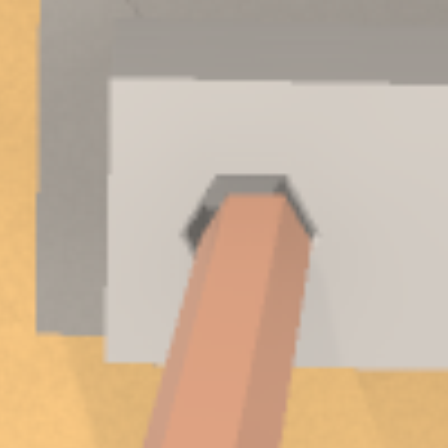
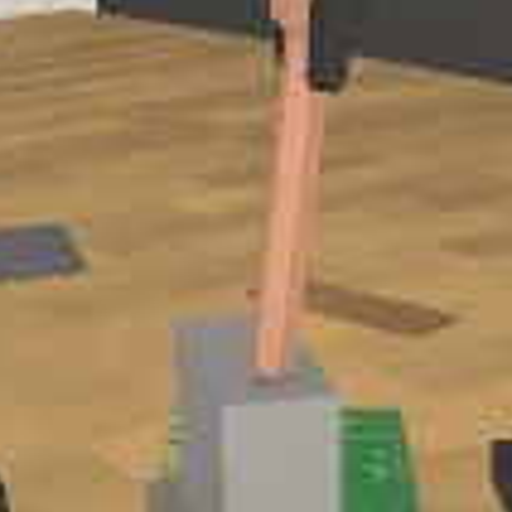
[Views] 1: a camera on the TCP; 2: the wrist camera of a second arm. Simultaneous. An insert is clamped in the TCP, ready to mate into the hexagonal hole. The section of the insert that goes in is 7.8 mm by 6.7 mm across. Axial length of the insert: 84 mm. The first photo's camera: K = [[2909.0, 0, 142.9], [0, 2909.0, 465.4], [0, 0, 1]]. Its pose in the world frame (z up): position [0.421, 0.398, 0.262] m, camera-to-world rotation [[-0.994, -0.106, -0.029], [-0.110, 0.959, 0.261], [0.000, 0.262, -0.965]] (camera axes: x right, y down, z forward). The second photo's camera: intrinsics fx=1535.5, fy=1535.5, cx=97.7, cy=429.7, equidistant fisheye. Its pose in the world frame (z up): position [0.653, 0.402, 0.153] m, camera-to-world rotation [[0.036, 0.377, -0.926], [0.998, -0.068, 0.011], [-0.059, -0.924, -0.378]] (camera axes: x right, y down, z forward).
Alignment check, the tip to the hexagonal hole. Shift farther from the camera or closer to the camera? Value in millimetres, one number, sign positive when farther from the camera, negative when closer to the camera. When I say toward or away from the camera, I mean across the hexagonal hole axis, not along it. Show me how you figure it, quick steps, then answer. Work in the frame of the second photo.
Tip at (271, 365), hexagonal hole at (272, 379)
Gap along the axis ≈ 2.4 mm
Pushed straight in, it lands at (271, 378)
Its miss has a component of 0.5 px farther from the camera
Scale that way ≈ 2.06 px/mm
Offset = 0.5 / 2.06 = 0.2 mm
Final answer: -0.2
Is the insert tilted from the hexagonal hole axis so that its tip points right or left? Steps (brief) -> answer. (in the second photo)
Tip at (271, 365)
30 mm back along its center line: (291, 198)
If it were straight, that would be at (267, 193)
The difference has a component of 24.2 px right
At about 6.12 px/mm, that's 24.2 / 6.12 = 4.0 mm
Its back end leans asin(4.0 / 30) = 8° that way, so its tip points left
Final answer: Left
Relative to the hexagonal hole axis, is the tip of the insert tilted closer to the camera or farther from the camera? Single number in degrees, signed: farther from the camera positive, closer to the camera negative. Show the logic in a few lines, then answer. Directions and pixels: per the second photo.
If it were straight, the insert would be seen about 70° from end-on
It's seen about 66° from end-on
Its back end leans 70 - 66 = 4° closer to the camera, so its tip points farther from the camera
Final answer: +4
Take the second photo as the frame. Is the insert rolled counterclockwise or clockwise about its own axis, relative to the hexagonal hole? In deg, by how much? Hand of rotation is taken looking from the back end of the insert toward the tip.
Counterclockwise, 1°
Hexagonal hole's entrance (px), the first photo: (250, 235)
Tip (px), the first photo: (255, 241)
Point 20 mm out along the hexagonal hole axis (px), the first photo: (261, 293)
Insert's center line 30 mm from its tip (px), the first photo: (223, 390)
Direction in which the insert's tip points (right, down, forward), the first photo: [0.10, -0.37, 0.92]
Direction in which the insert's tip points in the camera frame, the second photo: [-0.07, 0.89, 0.45]
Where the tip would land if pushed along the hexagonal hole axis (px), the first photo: (254, 235)
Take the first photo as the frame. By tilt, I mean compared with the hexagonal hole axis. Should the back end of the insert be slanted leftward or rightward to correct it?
It should be slanted rightward.
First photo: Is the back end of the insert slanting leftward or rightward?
It slants leftward.
